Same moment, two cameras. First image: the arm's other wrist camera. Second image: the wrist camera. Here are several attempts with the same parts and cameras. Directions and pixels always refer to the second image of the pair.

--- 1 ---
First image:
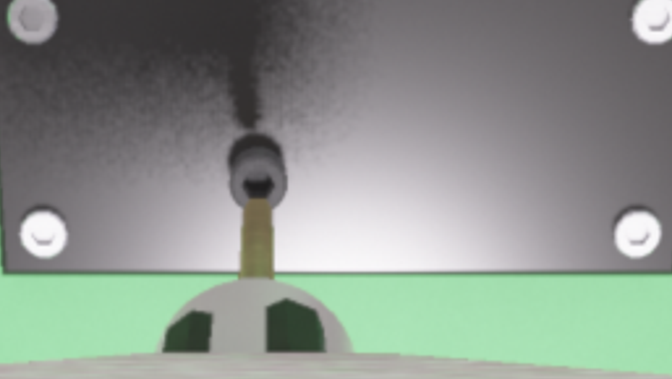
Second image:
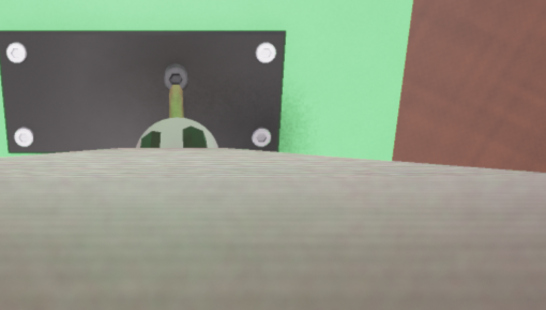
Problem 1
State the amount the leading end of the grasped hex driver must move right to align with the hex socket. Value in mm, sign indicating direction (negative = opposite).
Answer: 0.0
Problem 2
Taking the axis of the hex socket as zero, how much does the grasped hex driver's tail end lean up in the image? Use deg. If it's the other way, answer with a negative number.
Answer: 0.0
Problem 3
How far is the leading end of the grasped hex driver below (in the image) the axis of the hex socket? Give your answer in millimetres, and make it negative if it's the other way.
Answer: 0.0
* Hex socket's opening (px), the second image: (175, 79)

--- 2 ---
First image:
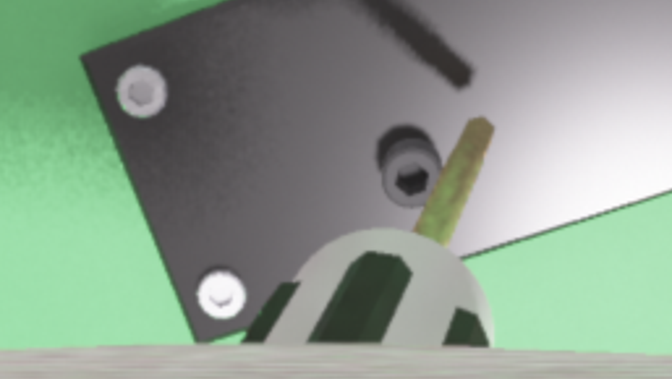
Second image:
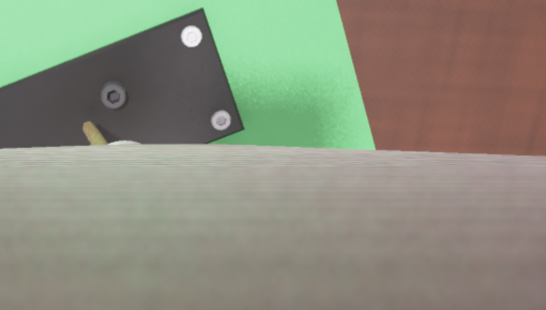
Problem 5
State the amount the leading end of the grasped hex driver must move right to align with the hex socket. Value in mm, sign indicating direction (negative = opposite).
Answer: 6.5
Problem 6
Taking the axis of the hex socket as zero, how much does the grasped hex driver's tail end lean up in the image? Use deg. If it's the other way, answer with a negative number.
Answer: 3.3
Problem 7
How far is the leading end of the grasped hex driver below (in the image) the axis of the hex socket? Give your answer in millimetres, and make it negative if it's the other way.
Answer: 6.4
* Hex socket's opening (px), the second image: (113, 96)

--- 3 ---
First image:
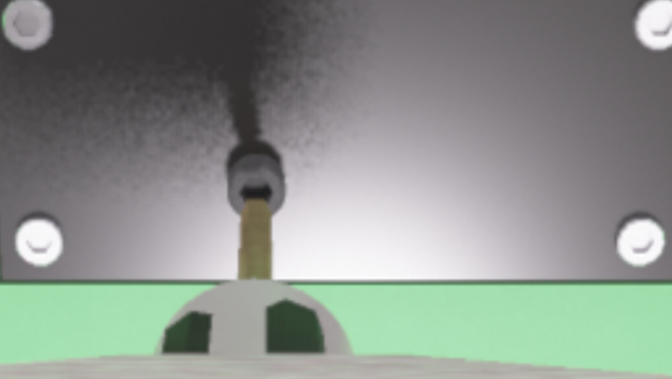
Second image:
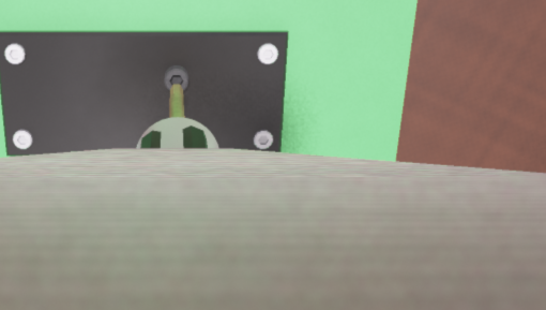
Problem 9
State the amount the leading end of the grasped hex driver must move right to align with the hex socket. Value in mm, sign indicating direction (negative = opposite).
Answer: 0.0
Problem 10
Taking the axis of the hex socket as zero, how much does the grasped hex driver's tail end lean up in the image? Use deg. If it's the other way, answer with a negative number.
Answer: -0.1
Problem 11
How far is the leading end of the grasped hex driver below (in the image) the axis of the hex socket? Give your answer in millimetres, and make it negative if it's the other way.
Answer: 0.0
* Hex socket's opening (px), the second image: (176, 81)

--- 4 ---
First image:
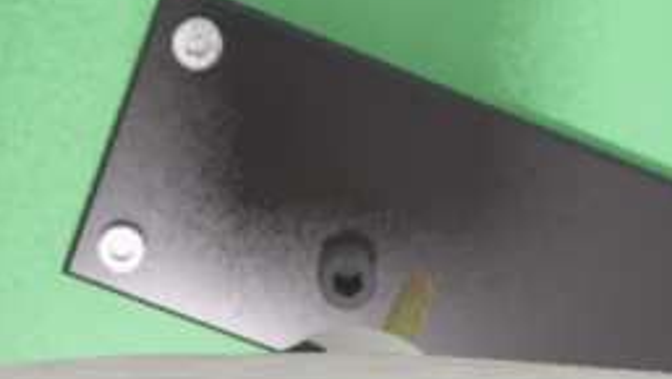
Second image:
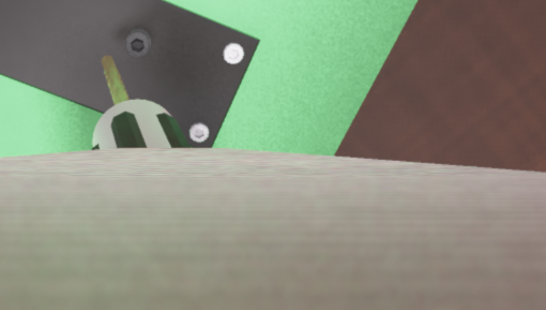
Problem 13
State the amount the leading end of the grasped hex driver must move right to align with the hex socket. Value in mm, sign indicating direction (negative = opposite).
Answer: 6.8
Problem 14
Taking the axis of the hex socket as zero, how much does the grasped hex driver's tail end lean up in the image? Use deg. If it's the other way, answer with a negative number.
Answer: -1.1
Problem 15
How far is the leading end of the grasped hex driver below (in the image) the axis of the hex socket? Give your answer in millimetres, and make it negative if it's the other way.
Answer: 1.6
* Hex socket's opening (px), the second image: (137, 45)
